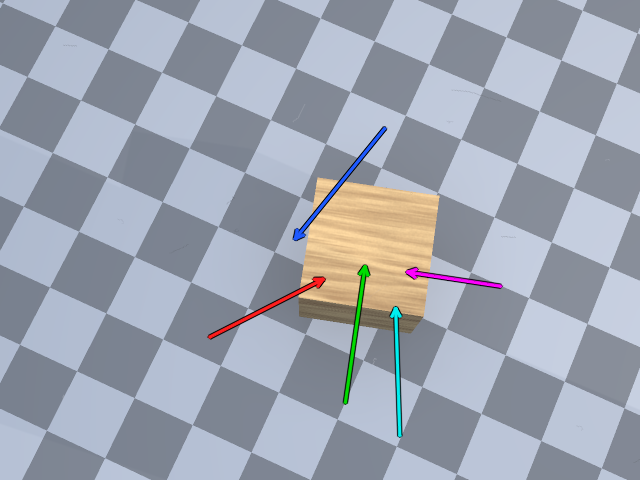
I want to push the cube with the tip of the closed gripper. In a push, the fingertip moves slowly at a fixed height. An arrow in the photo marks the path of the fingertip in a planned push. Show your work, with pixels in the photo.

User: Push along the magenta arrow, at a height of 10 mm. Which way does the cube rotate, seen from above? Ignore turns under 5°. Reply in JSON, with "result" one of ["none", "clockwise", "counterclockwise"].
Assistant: Center of mass: [366, 258]
Path: [500, 286] to [407, 272]
The line of the push goes through the center of mass.
That leaves almost no lever to turn it.
Answer: {"result": "none"}
